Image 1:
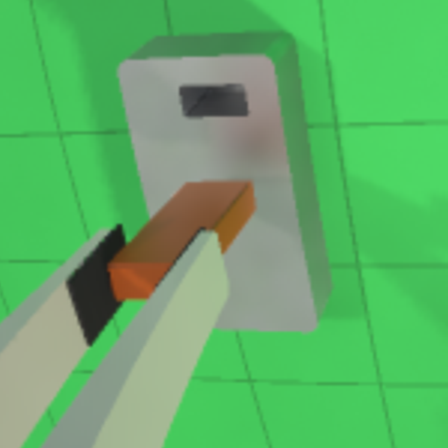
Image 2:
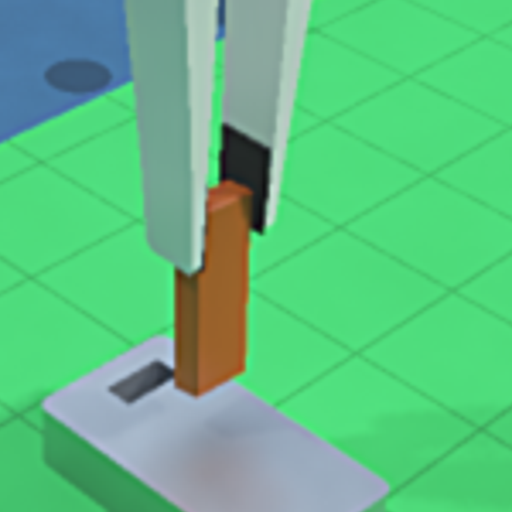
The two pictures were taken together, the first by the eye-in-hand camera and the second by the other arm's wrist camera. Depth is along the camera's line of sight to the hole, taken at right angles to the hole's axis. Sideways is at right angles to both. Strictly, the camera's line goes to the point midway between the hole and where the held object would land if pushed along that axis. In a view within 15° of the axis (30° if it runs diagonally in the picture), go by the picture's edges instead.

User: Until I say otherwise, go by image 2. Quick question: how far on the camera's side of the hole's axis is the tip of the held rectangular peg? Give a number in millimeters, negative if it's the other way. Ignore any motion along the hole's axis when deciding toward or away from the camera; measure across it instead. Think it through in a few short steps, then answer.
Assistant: Image 2: tip at [210, 380], hole at [143, 381]
Image 1: tip at [221, 195], hole at [213, 100]
Let g be the gap along the axis, d the offset away from image 2's camera, and s the offset to the right in image 2
s ≈ 13.1 mm
In image 2 it looks 0.7 mm out along the axis: 0.78 g + 0.63 d - 0.02 s = 0.7
In image 1 it looks 12.2 mm out along the axis: 0.52 g - 0.85 d - 0.04 s = 12.2
Solving: g = 8.9 mm, d = -9.5 mm
Answer: 9.5
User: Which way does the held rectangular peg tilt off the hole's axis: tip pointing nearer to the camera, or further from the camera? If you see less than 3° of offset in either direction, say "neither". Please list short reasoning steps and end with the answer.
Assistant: If it were straight, the held rectangular peg would be seen about 51° from end-on
It's seen about 58° from end-on
Its rear end leans 58 - 51 = 7° further from the camera, so its tip points nearer to the camera
Answer: Nearer
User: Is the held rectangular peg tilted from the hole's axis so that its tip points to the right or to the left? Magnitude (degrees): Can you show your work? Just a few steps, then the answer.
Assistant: Tip at [210, 380]
30 mm back along its center line: [212, 239]
If it were straight, that would be at [220, 250]
The difference has a component of 8.3 px to the left
At about 5.55 px/mm, that's 8.3 / 5.55 = 1.5 mm
Its rear end leans asin(1.5 / 30) = 3° that way, so its tip points to the right
Answer: Right, 3°
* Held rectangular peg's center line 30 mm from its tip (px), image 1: [166, 261]
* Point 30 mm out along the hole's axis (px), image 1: [151, 169]
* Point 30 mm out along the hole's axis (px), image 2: [148, 256]
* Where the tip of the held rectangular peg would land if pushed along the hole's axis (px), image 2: [207, 416]
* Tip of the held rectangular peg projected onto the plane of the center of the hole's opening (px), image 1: [236, 175]
